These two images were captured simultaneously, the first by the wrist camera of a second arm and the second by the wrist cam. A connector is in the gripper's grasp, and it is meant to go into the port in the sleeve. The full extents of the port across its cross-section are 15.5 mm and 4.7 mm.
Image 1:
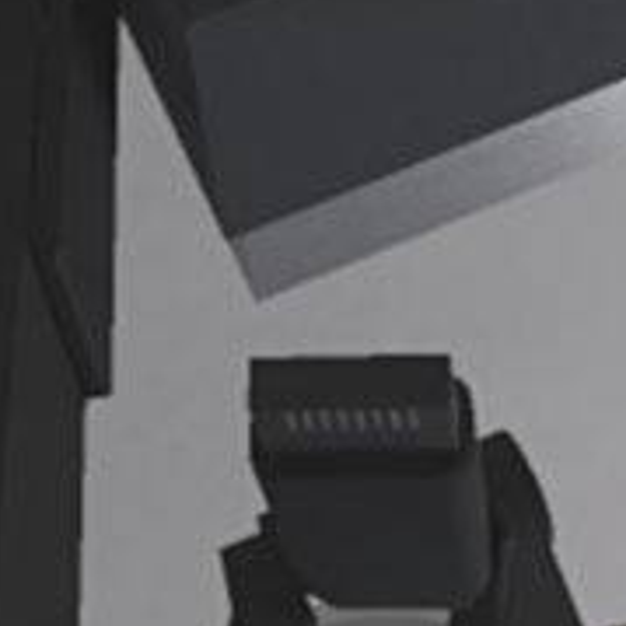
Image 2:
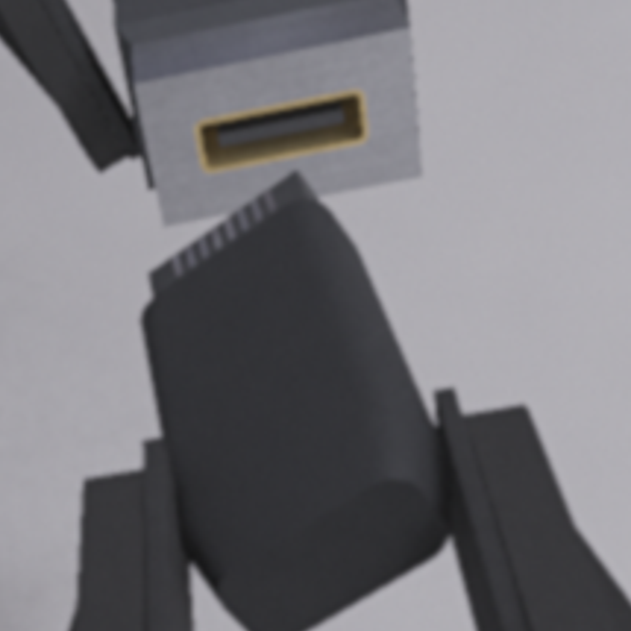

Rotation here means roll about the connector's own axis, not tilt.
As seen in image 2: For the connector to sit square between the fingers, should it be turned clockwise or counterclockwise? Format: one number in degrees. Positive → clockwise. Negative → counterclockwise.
+25
